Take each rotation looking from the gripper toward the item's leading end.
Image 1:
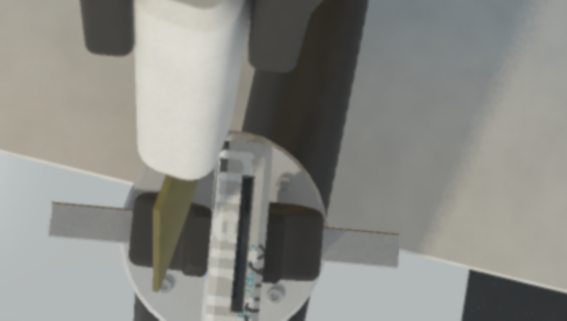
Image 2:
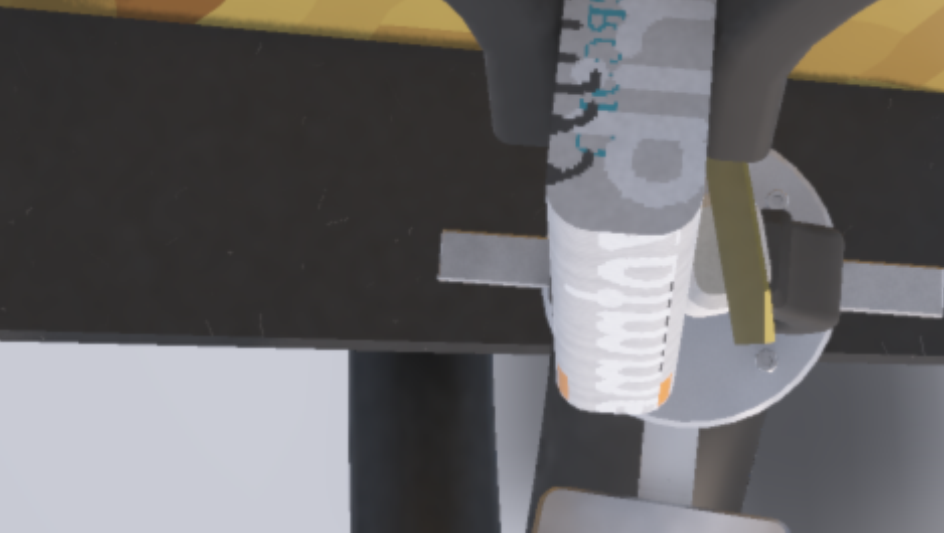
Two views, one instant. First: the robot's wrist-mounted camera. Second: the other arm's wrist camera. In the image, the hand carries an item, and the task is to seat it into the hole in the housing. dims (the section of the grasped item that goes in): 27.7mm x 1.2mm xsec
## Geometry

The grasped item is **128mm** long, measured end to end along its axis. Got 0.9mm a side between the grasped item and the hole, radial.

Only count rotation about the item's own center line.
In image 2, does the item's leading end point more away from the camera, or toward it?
Toward

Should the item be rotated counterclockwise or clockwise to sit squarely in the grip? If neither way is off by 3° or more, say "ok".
Counterclockwise
